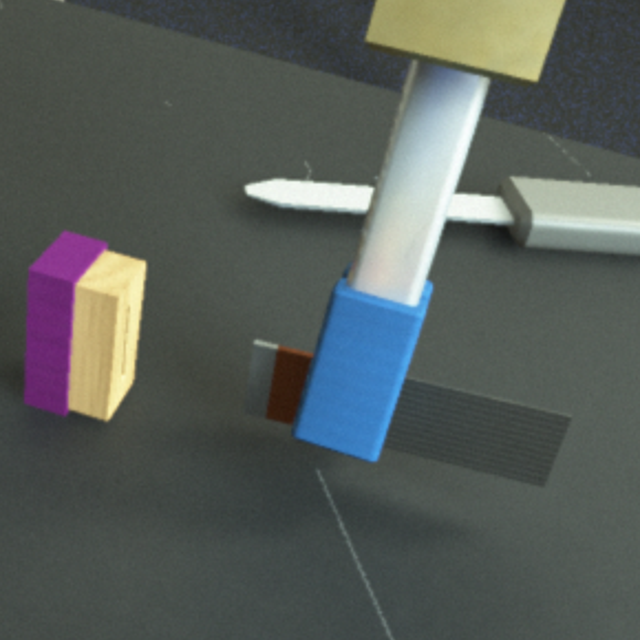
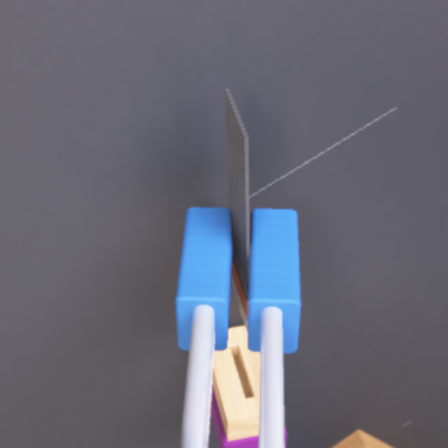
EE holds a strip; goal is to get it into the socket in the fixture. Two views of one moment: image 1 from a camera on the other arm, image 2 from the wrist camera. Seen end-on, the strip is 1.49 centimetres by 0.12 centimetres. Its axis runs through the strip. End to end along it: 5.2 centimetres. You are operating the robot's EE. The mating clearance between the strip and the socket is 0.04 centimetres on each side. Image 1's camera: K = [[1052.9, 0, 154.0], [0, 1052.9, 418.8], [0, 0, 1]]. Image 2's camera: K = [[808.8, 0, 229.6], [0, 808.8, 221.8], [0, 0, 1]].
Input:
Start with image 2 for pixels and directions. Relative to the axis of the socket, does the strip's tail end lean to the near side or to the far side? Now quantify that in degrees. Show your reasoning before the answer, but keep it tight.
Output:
Tip at (241, 305)
50 mm back along its center line: (236, 119)
If it were straight, that would be at (244, 112)
The difference has a component of 7.0 px to the near side
At about 3.22 px/mm, that's 7.0 / 3.22 = 2.2 mm
Its tail end leans asin(2.2 / 50) = 3° that way, so its tip points to the far side
Final answer: Near side, 3 degrees
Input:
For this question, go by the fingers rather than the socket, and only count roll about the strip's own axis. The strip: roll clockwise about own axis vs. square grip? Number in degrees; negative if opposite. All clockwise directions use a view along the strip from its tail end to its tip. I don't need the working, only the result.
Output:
-15
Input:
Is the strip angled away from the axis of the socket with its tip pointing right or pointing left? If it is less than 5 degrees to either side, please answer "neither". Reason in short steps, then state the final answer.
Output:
Tip at (241, 305)
50 mm back along its center line: (236, 119)
If it were straight, that would be at (244, 112)
The difference has a component of 7.8 px left
At about 5.71 px/mm, that's 7.8 / 5.71 = 1.4 mm
Its tail end leans asin(1.4 / 50) = 2° that way, so its tip points right
Final answer: neither
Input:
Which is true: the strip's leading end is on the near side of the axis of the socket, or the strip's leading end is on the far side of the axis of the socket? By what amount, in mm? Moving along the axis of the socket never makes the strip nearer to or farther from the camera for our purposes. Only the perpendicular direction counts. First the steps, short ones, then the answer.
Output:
Image 2: tip at (241, 305), socket at (241, 370)
Image 1: tip at (249, 377), socket at (126, 343)
Let g be the gap along the axis, d the offset away from image 2's camera, and s the offset to the right in image 2
s ≈ -0.2 mm
In image 2 it looks 13.8 mm out along the axis: 0.62 g + 0.79 d = 13.8
In image 1 it looks 22.0 mm out along the axis: 0.97 g + 0.09 d - 0.23 s = 22.0
Solving: g = 22.7 mm, d = -0.3 mm
Final answer: Near side, 0.3 mm
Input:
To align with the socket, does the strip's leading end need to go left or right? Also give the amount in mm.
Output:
Right, 0.2 mm
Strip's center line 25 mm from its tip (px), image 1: (393, 412)
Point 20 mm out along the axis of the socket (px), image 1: (233, 375)
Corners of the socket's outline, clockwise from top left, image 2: (229, 345), (237, 344), (253, 396), (245, 397)
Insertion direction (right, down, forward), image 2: [0.00, 0.75, 0.66]
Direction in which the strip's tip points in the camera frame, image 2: [0.03, 0.72, 0.69]
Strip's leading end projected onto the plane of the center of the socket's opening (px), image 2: (240, 371)
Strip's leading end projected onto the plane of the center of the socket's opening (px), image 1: (127, 340)
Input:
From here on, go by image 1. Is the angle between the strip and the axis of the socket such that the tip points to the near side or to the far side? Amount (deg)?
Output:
Near side, 1 degree
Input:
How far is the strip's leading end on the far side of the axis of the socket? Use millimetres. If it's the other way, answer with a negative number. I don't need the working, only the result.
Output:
+0.1
